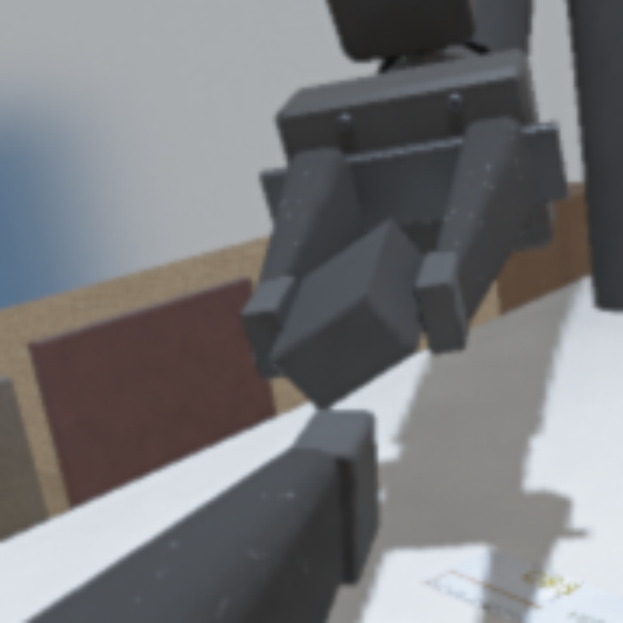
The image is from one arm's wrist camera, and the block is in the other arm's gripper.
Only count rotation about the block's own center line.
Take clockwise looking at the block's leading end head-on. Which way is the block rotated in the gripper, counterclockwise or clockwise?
Counterclockwise
